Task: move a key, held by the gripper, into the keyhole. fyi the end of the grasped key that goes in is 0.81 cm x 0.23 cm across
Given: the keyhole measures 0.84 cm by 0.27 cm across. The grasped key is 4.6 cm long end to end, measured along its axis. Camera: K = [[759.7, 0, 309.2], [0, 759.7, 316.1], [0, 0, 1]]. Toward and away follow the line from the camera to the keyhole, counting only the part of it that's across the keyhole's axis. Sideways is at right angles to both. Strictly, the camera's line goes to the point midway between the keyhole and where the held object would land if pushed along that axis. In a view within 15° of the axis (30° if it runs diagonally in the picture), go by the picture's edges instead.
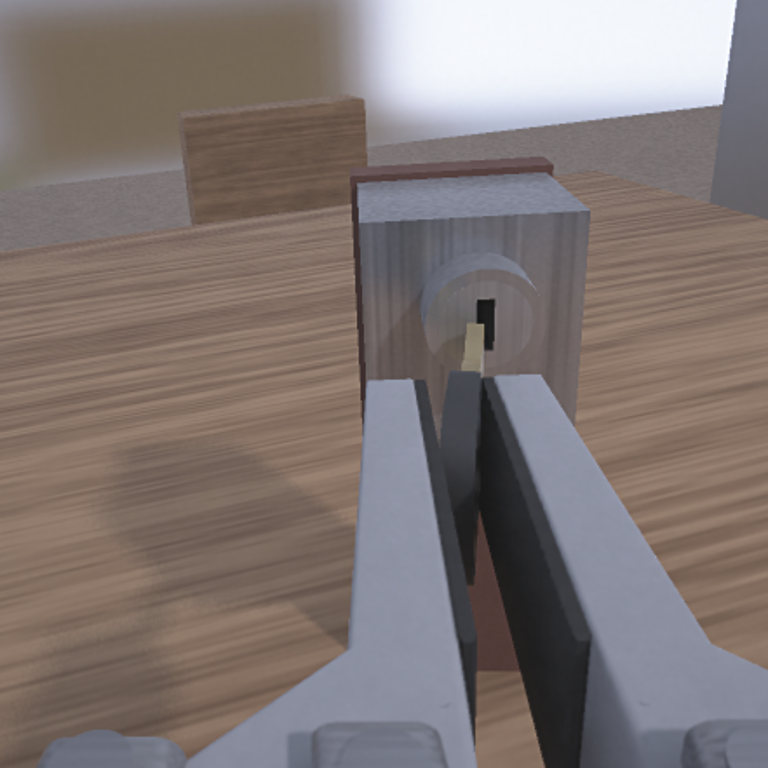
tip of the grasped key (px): (476, 339)
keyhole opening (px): (485, 325)
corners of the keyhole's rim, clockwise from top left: (476, 299), (495, 298), (493, 350), (475, 351)
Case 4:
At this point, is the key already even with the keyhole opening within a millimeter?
yes
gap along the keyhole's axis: 0.000 m
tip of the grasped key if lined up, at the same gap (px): (485, 326)
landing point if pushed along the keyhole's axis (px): (475, 338)
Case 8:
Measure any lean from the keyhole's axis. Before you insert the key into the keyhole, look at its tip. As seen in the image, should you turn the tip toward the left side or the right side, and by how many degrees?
The left side, 10 degrees
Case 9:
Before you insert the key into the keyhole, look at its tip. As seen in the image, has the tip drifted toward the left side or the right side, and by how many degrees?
The right side, 10 degrees
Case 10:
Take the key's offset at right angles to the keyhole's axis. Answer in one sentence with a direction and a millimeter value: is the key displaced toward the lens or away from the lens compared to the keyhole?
It is displaced 1 mm away from the lens.
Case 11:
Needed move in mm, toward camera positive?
1 mm
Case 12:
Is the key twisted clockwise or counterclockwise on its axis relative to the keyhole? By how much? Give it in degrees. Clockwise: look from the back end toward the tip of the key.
0°
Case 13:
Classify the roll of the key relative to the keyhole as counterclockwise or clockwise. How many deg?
0°
